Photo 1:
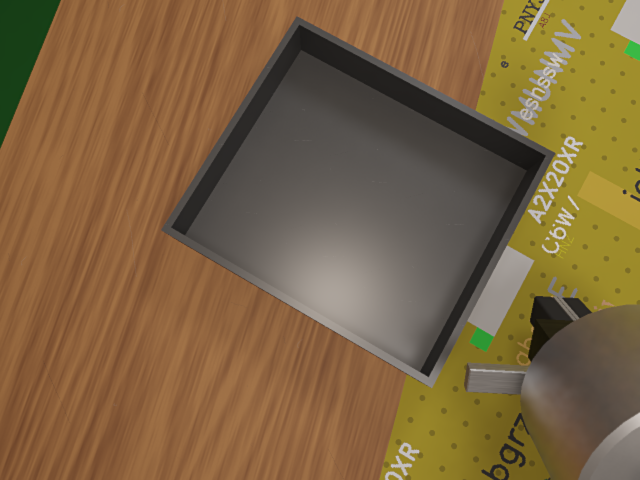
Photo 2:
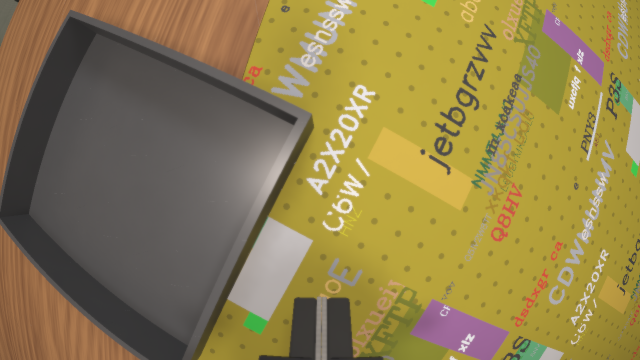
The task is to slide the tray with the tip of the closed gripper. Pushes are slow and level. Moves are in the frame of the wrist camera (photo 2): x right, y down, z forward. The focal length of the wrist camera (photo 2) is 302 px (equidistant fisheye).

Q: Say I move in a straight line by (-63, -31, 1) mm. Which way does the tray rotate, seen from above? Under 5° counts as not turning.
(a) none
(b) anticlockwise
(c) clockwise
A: a

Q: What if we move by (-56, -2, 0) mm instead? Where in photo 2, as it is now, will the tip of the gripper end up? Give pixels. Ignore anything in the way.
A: (207, 297)

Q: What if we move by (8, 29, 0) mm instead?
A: (336, 356)

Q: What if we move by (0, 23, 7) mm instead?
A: (321, 340)

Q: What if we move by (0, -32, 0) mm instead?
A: (321, 242)

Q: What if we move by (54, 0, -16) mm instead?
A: (442, 314)
